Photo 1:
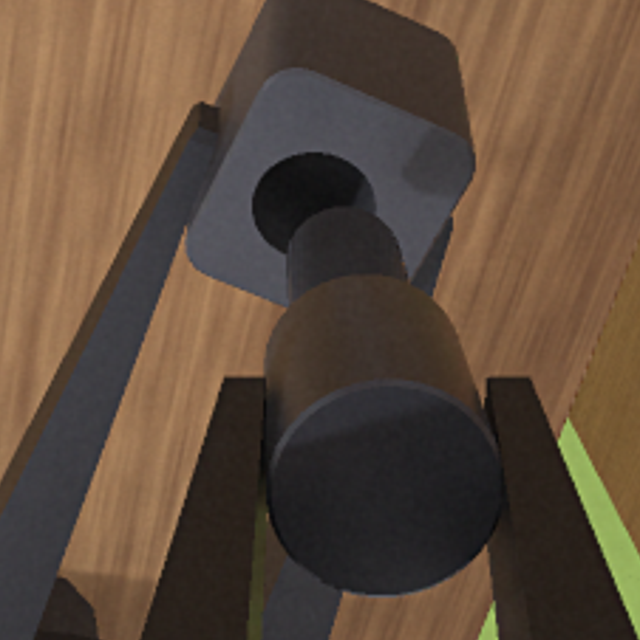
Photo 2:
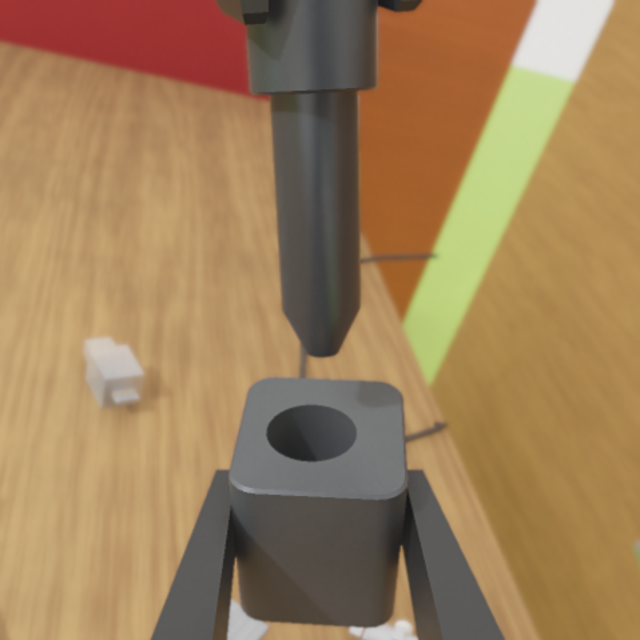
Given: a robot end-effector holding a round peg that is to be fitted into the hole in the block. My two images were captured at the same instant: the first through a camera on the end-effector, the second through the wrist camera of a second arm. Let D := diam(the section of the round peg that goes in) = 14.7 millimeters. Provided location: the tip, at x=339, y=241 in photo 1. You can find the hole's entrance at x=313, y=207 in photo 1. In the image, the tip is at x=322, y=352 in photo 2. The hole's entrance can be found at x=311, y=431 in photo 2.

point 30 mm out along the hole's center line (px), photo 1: x=311, y=322
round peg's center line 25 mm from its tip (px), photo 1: x=351, y=303
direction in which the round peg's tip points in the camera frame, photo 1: [-0.05, -0.27, 0.96]
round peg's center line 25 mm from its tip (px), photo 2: x=318, y=217
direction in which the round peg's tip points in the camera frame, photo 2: [0.04, 0.92, 0.39]
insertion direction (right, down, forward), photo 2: [0.01, 0.80, 0.59]
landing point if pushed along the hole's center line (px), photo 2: x=321, y=417
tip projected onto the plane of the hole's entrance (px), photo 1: x=339, y=186
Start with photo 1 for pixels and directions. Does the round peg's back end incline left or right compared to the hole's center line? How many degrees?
3° right
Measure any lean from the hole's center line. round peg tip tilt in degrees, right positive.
-3
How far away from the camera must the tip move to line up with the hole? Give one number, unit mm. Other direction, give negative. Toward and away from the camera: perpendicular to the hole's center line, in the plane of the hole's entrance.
3.4
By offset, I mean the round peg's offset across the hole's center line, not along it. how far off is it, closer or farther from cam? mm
closer, 3.4 mm
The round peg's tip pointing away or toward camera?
away
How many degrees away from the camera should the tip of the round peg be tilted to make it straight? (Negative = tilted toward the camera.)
-13°
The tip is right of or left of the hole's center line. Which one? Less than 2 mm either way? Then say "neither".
right
